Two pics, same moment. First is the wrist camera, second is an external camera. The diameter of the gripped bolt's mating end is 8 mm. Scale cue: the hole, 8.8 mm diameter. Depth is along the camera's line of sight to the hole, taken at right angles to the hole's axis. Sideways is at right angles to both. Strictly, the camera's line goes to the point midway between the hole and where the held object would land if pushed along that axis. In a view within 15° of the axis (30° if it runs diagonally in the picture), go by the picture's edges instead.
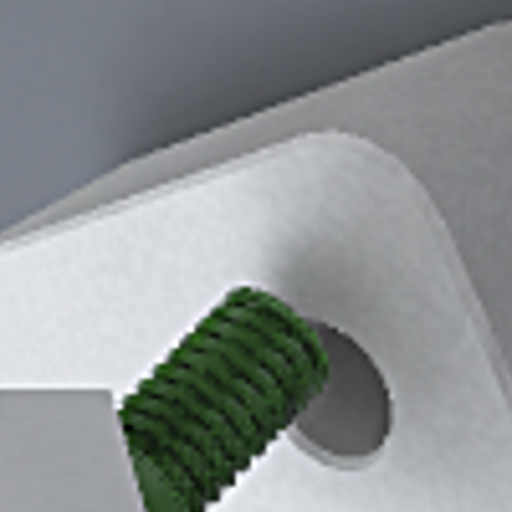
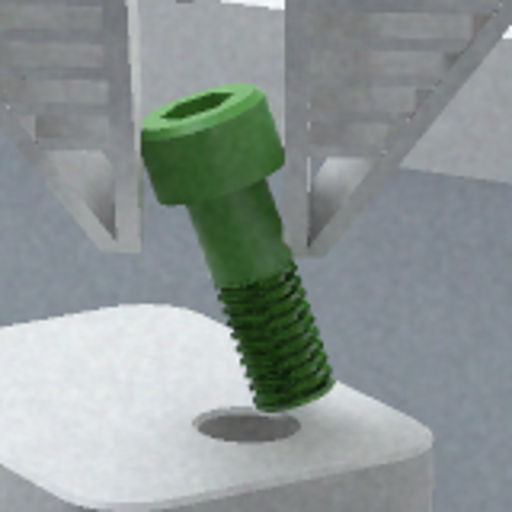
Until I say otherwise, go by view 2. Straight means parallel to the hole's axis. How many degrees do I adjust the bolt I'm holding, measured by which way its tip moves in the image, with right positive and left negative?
-19°
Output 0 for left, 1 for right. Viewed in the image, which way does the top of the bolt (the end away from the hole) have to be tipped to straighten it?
1
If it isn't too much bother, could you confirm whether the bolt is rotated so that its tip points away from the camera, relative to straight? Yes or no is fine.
No
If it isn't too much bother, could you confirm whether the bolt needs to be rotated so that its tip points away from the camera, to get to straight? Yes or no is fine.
Yes
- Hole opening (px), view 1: [325, 395]
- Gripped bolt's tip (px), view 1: [280, 336]
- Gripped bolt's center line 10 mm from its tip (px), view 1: [168, 452]
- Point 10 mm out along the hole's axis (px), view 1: [216, 470]
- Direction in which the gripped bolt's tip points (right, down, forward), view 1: [0.66, -0.68, 0.33]
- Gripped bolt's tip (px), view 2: [296, 396]
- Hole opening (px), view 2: [246, 424]
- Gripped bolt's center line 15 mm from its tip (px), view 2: [244, 246]
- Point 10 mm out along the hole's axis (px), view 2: [249, 321]
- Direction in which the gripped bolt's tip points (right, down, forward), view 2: [0.34, 0.91, 0.22]
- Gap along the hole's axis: 0.0023 m
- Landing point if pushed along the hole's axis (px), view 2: [295, 419]
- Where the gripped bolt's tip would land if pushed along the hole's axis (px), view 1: [304, 320]
